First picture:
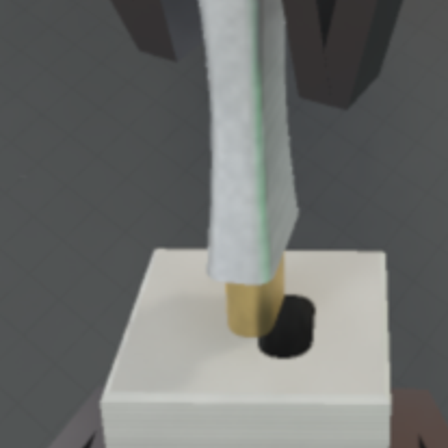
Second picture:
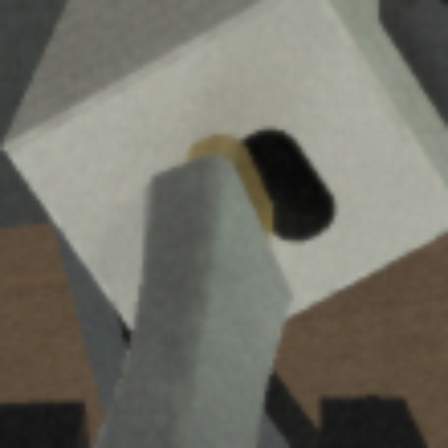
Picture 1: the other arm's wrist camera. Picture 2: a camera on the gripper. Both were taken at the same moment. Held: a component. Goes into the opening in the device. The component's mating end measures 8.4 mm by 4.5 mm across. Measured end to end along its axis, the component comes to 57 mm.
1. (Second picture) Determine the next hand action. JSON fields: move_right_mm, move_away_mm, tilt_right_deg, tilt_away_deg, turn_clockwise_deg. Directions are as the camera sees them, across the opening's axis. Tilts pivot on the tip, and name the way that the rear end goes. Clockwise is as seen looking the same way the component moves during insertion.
{"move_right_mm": 3.7, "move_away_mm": -0.3, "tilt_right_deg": 0, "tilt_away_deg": 0, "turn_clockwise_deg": -8}
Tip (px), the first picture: (257, 309)
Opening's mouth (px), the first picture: (287, 325)
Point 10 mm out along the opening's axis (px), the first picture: (285, 238)
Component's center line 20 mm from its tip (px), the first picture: (250, 129)
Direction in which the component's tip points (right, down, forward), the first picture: [-0.02, 0.92, 0.38]
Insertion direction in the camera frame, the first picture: [-0.02, 0.92, 0.38]
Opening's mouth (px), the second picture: (283, 186)
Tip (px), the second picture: (230, 185)
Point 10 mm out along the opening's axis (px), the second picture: (274, 262)
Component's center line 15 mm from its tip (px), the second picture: (209, 306)
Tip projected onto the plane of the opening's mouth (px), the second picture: (230, 184)
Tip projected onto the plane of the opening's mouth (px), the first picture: (257, 310)
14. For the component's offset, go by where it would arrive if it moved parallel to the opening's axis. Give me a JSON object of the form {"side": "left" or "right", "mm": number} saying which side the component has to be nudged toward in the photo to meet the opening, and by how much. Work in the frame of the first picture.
{"side": "right", "mm": 2.9}
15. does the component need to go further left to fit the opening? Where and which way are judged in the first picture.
no
